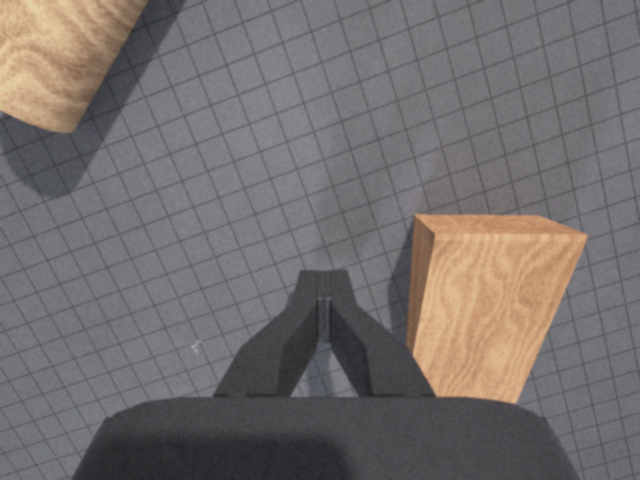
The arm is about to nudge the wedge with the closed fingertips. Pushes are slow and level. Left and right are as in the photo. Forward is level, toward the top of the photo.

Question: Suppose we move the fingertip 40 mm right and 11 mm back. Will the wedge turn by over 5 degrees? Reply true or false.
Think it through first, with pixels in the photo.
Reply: The push goes from [323, 291] to [441, 321].
In the photo, it goes mostly right.
The center of mass is at [478, 296].
The push's line passes below the center of mass.
Pushing right, below the center of mass, turns it counterclockwise.
Answer: true

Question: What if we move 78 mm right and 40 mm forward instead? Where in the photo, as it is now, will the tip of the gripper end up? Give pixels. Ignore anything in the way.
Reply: [576, 170]

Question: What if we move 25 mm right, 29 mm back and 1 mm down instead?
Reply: [394, 368]

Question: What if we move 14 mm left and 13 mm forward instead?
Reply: [280, 254]
